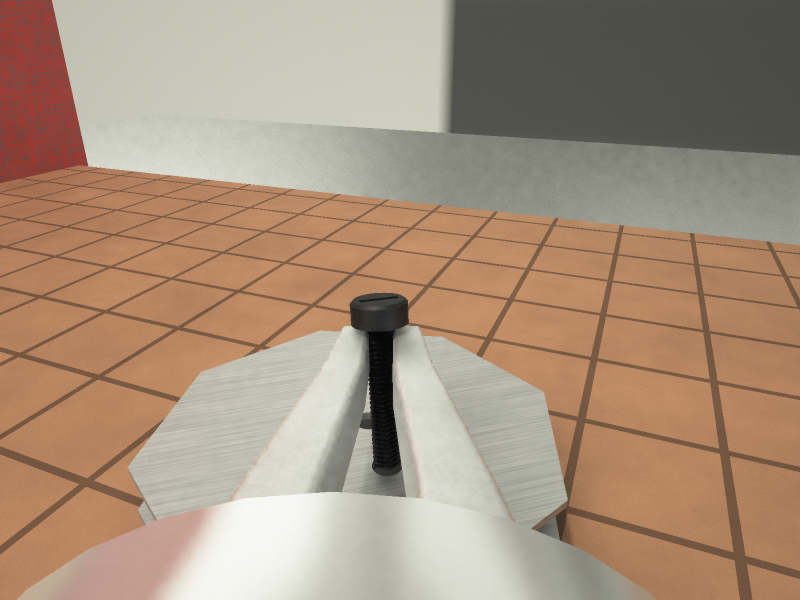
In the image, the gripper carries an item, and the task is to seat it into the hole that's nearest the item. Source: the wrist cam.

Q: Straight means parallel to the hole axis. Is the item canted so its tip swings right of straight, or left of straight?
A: Right
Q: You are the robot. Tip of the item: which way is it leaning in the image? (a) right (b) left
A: a
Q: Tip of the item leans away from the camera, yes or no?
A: No
